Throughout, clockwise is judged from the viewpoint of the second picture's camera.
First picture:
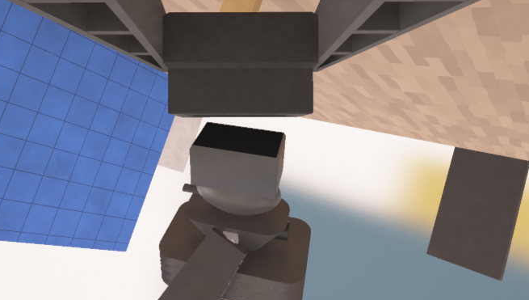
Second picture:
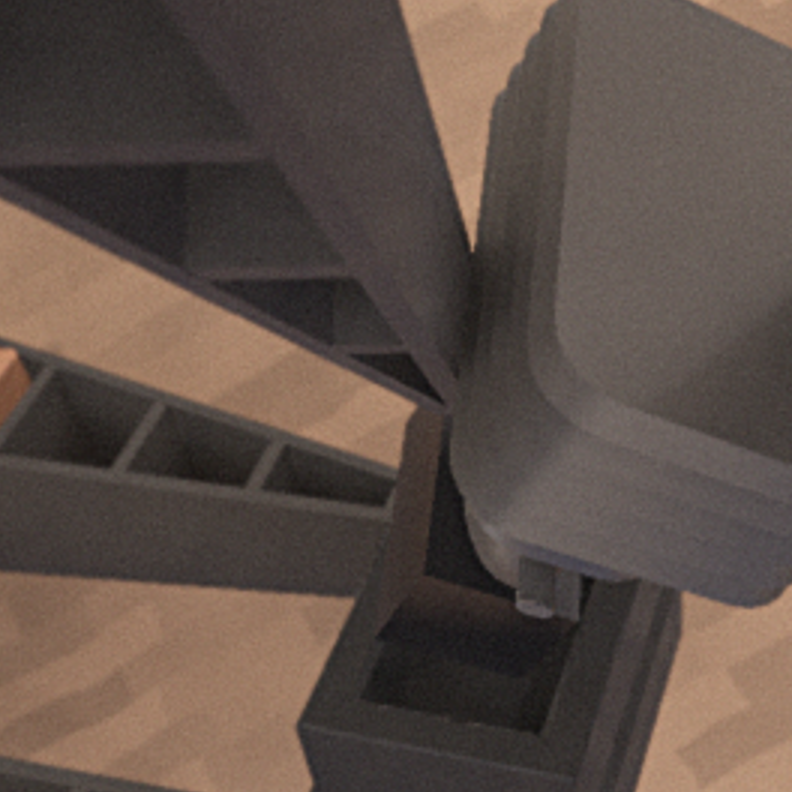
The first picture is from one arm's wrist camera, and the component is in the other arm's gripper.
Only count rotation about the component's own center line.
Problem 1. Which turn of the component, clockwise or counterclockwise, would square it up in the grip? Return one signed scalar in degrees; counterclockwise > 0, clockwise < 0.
2.4
